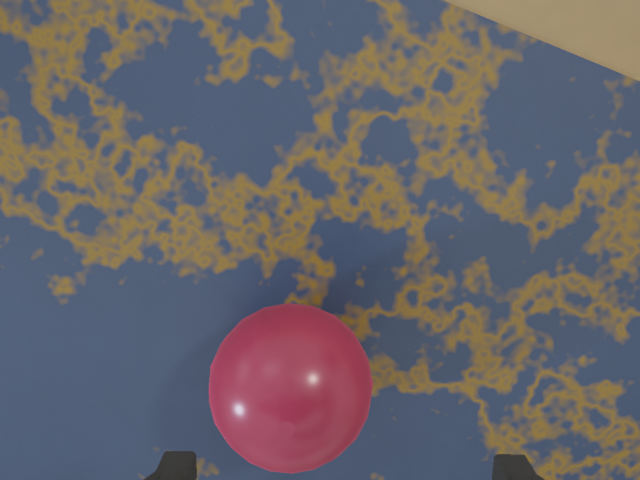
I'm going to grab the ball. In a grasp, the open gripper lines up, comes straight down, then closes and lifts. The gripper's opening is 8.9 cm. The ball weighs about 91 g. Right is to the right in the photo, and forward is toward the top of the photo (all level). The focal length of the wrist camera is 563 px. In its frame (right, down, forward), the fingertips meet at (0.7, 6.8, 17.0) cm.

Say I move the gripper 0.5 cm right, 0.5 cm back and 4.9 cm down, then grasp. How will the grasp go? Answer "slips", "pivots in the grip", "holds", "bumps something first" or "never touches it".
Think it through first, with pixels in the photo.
Open fingertips: (237, 400) and (466, 403)
Their height above the table: 4.5 cm
Way in: a finger hits the ball at (231, 420).
Answer: bumps something first

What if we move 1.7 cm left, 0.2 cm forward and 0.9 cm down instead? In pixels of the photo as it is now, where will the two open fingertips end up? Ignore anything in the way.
(148, 441) and (430, 444)
